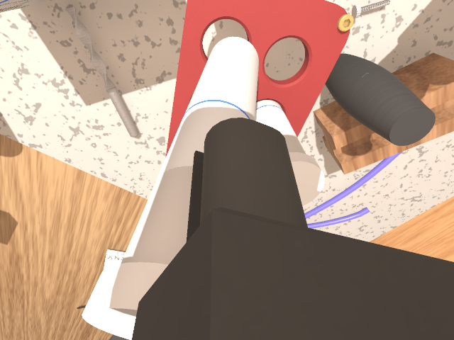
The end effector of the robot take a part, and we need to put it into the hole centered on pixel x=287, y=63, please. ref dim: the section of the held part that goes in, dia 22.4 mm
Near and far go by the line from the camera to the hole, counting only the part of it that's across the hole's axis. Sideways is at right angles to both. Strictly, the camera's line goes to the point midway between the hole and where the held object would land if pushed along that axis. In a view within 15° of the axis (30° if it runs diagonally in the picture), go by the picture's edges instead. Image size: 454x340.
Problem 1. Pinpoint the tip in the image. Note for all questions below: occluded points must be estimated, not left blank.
(234, 62)

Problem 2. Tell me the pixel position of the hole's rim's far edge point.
(296, 81)

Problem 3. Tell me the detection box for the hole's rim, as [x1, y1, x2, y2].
[264, 38, 309, 85]

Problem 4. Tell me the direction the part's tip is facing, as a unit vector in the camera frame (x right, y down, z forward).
[0.13, -0.71, 0.69]

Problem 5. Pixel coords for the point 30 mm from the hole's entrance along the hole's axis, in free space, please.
(305, 84)

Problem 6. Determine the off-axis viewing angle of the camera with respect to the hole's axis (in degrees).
23

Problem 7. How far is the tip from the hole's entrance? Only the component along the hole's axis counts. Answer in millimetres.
13.2 mm

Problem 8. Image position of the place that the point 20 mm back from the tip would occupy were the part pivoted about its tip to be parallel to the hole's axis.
(238, 77)

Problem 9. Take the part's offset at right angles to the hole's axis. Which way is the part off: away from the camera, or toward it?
toward

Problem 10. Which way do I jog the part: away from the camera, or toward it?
away

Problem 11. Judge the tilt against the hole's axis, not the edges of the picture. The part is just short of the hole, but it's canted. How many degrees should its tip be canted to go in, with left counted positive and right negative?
+12°

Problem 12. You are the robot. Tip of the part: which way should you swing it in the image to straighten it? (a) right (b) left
b
